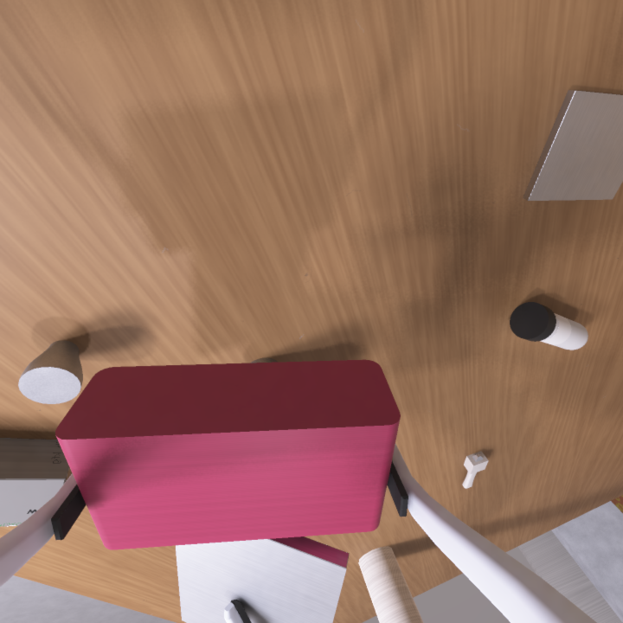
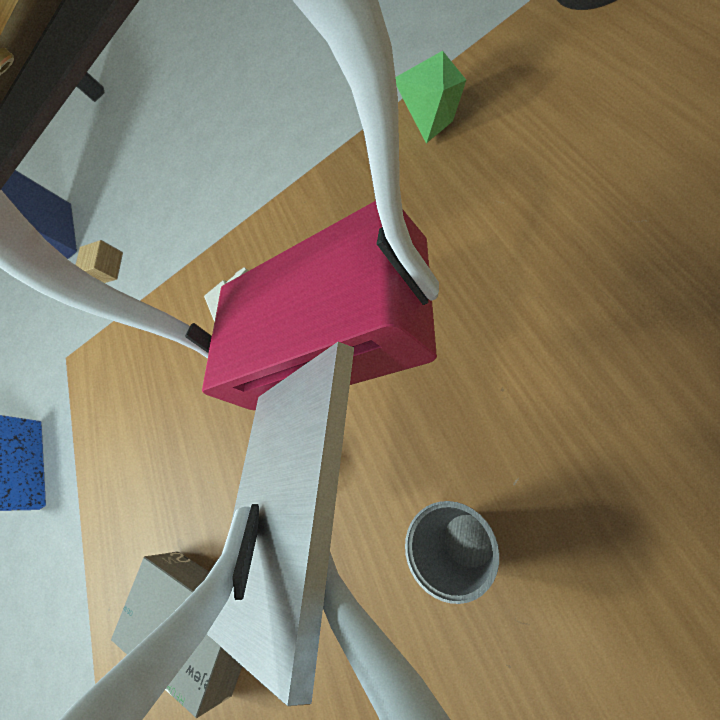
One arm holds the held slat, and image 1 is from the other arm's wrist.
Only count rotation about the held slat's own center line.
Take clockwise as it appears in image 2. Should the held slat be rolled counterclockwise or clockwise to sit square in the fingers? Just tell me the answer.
counterclockwise
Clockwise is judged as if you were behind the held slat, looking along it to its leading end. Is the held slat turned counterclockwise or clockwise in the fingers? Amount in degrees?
clockwise, 28°
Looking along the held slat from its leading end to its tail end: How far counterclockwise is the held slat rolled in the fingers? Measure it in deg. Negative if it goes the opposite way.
28
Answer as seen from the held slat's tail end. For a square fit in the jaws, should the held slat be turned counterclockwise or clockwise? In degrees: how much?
counterclockwise, 28°
